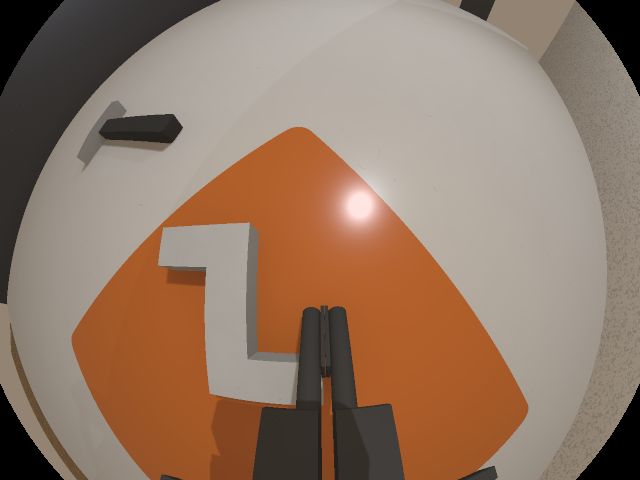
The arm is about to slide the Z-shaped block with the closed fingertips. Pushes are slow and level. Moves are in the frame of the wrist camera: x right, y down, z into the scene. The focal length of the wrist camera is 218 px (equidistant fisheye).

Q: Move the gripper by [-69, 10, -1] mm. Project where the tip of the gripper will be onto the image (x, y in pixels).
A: [207, 321]

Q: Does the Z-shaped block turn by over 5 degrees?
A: Yes

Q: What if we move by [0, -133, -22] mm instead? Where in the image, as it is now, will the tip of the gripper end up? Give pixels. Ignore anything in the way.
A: [324, 63]

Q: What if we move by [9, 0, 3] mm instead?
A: [341, 310]

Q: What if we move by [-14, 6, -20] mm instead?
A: [294, 338]

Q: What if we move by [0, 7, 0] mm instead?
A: [324, 323]
